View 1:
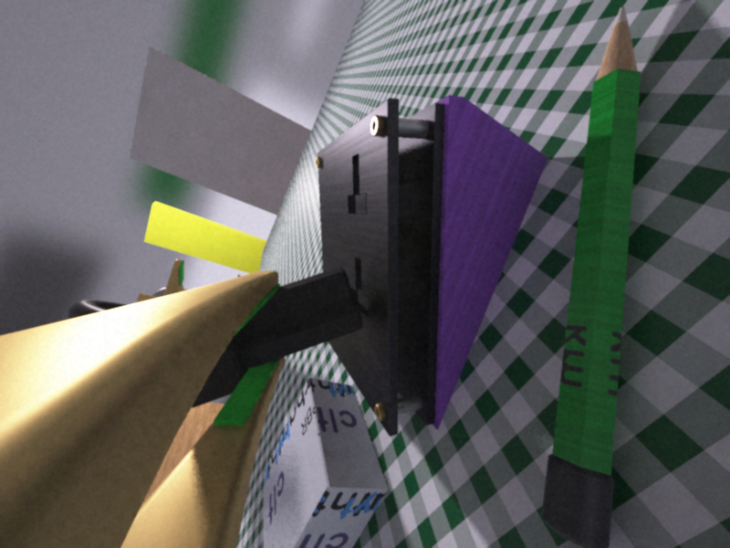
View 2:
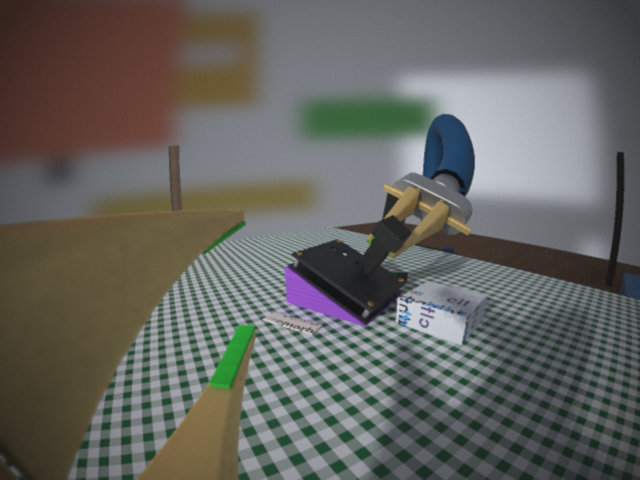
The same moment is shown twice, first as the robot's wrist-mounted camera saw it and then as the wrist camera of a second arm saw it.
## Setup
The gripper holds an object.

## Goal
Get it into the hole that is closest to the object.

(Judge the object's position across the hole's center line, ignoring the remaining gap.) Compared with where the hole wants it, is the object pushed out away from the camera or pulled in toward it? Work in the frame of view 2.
Pushed out
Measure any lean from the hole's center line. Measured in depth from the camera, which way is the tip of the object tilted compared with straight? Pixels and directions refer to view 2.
Away from the camera
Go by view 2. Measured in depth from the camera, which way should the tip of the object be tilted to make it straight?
Toward the camera
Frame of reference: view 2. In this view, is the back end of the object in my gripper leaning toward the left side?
No
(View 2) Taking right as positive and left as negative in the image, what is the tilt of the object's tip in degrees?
-11°
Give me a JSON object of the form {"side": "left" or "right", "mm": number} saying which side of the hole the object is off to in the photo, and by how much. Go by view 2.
{"side": "right", "mm": 3}
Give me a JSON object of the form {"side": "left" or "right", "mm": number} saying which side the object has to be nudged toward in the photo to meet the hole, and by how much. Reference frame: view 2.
{"side": "left", "mm": 3}
